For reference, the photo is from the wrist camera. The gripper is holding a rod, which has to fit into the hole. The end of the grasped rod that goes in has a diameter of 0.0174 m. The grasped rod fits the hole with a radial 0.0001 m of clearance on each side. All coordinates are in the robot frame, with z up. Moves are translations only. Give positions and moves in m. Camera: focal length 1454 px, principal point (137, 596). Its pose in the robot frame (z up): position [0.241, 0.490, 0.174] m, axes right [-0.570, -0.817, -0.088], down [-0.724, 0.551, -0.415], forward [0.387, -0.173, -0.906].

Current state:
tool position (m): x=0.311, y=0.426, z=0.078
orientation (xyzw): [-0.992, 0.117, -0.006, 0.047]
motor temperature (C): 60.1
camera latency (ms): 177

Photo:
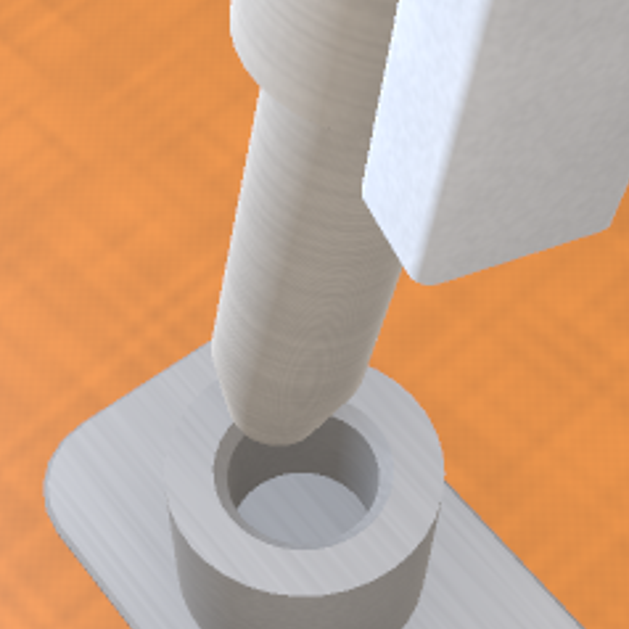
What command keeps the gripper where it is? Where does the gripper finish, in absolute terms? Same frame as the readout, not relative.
x=0.311, y=0.426, z=0.078
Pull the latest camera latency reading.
177 ms
